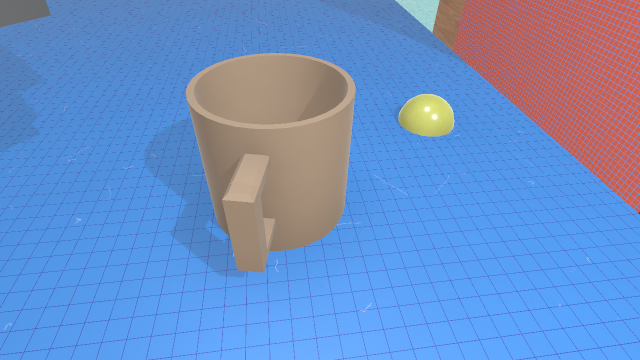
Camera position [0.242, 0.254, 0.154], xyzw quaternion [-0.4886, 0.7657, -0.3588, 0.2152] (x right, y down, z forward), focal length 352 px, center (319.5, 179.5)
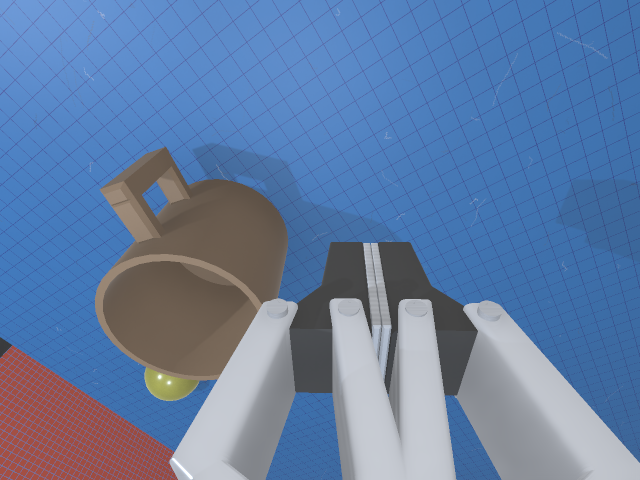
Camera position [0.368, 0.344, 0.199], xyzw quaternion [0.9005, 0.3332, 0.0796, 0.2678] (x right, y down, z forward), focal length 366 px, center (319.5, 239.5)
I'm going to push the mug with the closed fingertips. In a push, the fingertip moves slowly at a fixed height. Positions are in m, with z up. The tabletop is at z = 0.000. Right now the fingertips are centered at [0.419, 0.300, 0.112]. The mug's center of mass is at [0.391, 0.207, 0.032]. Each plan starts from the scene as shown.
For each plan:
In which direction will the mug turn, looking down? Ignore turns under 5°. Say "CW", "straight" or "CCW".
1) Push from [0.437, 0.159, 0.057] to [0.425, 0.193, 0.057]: CCW
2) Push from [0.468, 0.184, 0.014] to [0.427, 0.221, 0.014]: CCW
